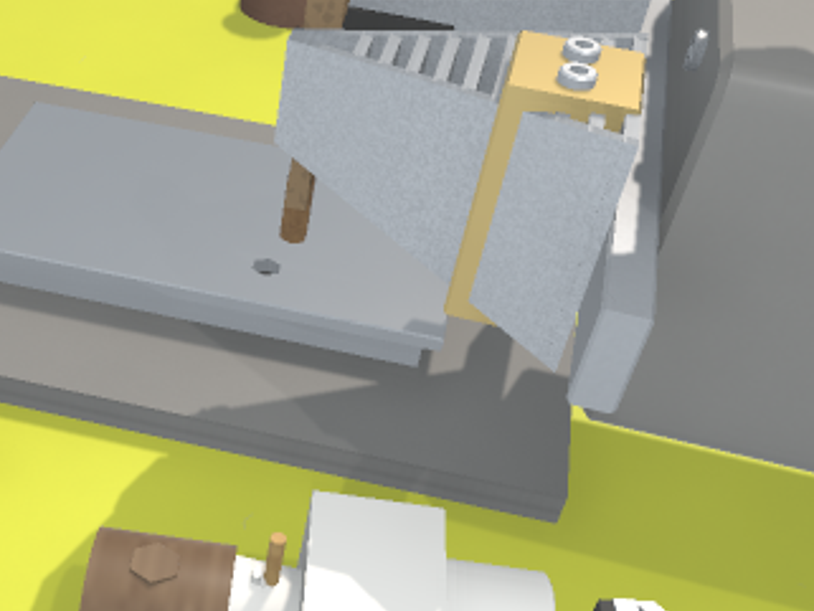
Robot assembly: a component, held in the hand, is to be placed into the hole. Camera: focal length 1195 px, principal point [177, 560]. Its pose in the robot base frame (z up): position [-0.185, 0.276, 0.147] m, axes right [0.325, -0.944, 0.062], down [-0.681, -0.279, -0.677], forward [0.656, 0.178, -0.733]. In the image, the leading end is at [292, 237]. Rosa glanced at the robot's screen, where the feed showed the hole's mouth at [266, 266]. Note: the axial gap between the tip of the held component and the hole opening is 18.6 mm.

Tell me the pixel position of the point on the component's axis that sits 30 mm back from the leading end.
[318, 68]

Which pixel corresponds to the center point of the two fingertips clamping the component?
[294, 66]

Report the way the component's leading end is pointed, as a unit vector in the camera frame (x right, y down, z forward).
[-0.06, 0.68, 0.73]

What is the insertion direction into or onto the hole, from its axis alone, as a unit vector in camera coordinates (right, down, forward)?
[-0.06, 0.68, 0.73]

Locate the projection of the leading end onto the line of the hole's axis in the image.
[278, 180]

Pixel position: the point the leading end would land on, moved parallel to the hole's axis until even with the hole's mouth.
[279, 324]

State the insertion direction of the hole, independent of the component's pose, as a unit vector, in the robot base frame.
[0.00, 0.00, -1.00]

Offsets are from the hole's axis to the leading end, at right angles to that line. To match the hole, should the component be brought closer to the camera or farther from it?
Farther

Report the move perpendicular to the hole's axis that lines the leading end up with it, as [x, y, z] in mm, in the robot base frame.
[17.3, 7.5, 0.0]

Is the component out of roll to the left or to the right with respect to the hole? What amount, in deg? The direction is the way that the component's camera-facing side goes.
Can't tell exactly from this view: probably between 26 deg left and 14 deg right. A closer look or another angle would help.

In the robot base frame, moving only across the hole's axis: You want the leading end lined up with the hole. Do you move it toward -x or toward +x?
+x

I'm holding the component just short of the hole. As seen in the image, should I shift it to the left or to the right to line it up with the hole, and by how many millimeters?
To the left, 4.0 mm

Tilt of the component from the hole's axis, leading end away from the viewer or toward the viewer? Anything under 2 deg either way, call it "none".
none
